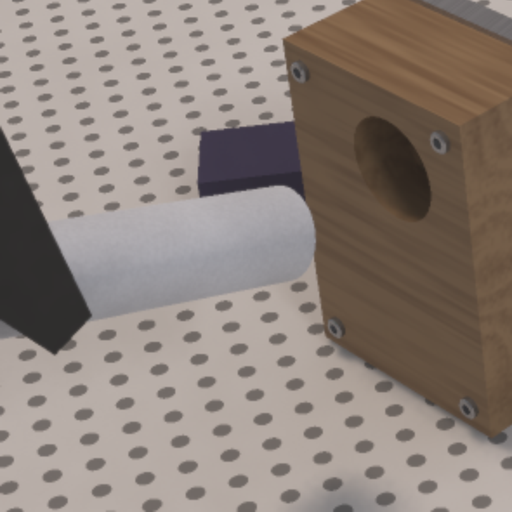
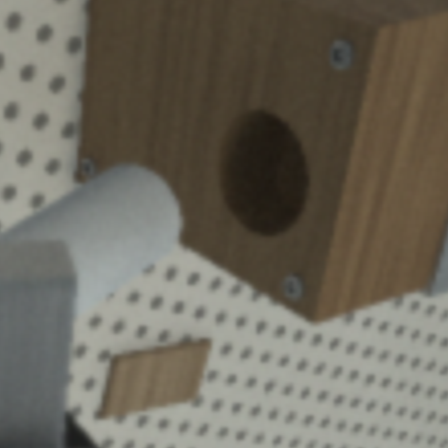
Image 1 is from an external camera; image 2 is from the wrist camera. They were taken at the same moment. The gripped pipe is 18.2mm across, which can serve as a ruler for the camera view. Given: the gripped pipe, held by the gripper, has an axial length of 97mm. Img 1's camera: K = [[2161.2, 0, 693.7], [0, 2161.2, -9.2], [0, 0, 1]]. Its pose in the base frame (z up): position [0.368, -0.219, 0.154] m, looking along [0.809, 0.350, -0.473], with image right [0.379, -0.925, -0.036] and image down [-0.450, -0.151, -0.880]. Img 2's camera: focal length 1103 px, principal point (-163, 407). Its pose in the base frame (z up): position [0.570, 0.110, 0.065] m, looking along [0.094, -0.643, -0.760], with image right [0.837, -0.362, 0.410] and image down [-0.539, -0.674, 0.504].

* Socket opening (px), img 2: (260, 174)
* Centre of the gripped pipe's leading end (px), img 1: (283, 233)
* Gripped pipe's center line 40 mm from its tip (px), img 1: (107, 264)

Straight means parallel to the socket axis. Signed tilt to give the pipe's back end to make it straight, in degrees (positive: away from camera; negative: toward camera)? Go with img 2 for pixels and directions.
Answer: +17°

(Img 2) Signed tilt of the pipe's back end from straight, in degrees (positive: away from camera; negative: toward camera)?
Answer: -17°

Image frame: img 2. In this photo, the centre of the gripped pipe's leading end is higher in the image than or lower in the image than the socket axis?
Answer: Lower
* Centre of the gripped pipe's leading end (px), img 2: (134, 214)
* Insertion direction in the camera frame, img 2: [0.91, -0.28, 0.31]
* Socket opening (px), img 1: (391, 169)
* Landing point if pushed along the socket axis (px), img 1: (395, 170)
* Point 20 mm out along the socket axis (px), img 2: (171, 198)
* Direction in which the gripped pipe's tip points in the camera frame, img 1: [0.62, -0.05, 0.78]
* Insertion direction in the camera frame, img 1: [0.67, -0.37, 0.64]
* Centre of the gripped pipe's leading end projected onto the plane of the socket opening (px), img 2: (260, 180)

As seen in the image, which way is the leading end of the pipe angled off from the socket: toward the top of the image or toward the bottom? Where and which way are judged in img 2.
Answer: top

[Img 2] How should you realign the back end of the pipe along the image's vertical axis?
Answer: Tilt it up
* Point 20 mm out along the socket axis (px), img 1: (312, 213)

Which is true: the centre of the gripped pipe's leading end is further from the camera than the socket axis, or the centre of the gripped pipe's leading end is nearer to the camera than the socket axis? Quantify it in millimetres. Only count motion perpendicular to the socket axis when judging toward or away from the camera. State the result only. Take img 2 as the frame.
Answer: 0 mm
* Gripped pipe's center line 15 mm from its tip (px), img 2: (84, 246)
